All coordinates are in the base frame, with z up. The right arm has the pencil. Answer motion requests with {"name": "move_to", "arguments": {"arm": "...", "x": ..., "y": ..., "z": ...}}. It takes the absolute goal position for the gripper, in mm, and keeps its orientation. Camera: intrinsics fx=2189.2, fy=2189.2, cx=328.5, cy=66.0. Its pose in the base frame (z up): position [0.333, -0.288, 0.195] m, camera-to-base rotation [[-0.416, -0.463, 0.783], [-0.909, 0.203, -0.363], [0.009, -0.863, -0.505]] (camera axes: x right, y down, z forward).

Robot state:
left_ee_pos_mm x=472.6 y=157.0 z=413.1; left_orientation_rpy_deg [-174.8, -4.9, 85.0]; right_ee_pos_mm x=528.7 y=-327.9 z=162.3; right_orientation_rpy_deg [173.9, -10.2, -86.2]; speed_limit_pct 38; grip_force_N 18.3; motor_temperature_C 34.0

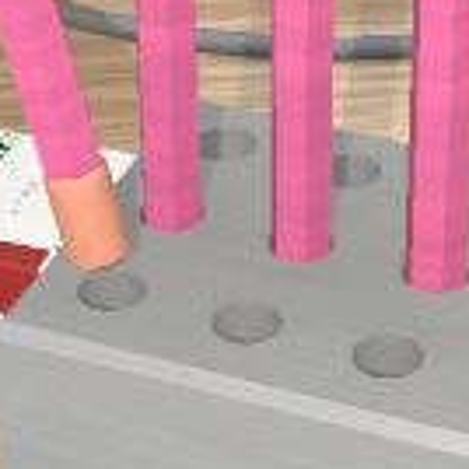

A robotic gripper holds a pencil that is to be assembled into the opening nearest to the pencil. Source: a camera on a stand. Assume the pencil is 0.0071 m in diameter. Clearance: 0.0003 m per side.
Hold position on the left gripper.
{"name": "move_to", "arguments": {"arm": "left", "x": 472.6, "y": 157.0, "z": 413.1}}
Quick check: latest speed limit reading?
38%
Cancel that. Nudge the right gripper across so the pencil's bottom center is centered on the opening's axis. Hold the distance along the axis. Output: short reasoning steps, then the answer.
Now at x=528.7 y=-327.9 z=162.3
Move by x=-2.7 y=-0.2 z=0.0
x: 528.7 - 2.7 = 526.0
y: -327.9 - 0.2 = -328.1
z: 162.3 + 0.0 = 162.3
Final answer: {"name": "move_to", "arguments": {"arm": "right", "x": 526.0, "y": -328.1, "z": 162.3}}
